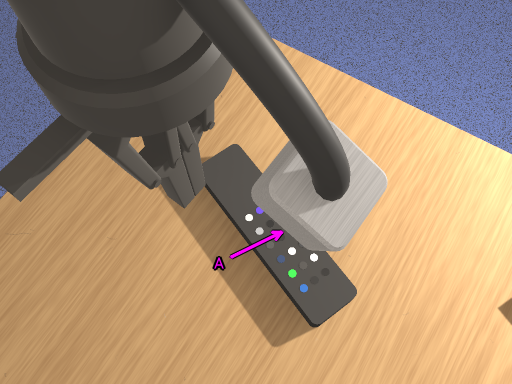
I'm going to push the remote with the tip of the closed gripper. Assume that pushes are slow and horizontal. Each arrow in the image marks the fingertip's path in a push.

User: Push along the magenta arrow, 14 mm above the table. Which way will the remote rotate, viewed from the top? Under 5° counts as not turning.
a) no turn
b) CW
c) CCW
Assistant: c

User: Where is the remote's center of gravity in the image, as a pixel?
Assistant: (272, 230)
